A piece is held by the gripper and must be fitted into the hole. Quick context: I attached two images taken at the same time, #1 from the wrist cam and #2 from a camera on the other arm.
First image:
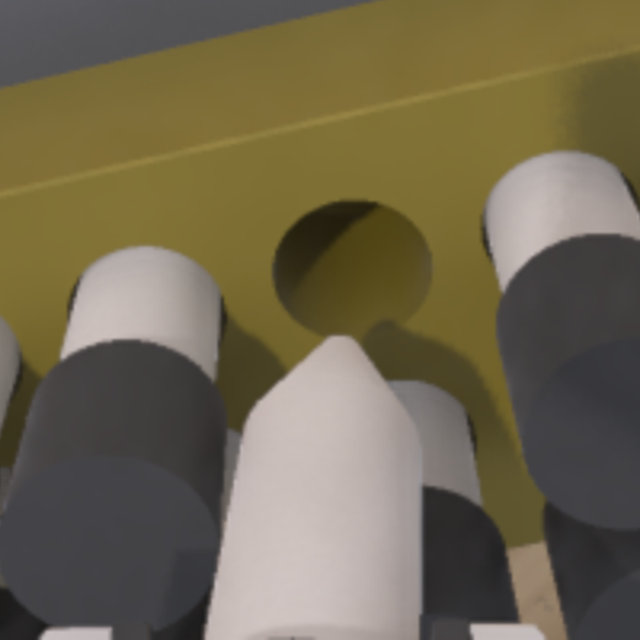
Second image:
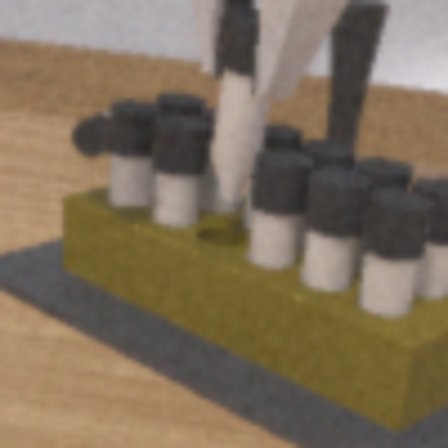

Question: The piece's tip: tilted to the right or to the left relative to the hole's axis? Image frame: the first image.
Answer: Right
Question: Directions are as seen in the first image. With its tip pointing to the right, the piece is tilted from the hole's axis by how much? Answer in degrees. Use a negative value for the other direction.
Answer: 5
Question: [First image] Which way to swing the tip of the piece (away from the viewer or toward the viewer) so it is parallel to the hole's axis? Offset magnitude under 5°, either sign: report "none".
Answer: none
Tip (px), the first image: [340, 352]
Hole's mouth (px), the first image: [352, 271]
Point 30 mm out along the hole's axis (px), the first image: [370, 507]
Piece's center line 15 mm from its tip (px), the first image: [328, 479]
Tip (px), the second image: [229, 198]
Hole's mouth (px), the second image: [222, 236]
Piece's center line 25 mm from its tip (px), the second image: [242, 113]
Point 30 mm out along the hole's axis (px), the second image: [232, 134]
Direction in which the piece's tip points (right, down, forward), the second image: [-0.15, 0.83, 0.54]
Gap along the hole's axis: 12.1 mm
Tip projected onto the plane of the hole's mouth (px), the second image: [225, 238]
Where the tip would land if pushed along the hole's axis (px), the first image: [336, 271]
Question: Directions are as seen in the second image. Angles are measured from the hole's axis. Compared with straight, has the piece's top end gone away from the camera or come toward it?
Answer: Toward
